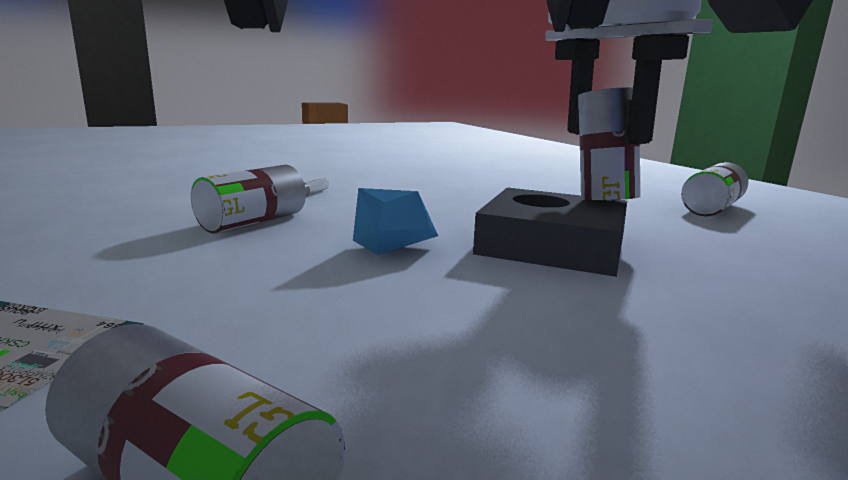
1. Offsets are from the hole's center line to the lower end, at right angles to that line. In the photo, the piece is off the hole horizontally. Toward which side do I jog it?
The left side
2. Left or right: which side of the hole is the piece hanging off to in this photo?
right
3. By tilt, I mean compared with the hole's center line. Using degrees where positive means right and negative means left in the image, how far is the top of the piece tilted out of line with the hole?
-8°
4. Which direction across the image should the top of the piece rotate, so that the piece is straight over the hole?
Right
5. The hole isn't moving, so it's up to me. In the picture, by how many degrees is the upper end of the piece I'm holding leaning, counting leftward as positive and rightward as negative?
8°
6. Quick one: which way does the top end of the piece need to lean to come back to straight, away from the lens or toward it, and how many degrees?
Toward the lens, 9°
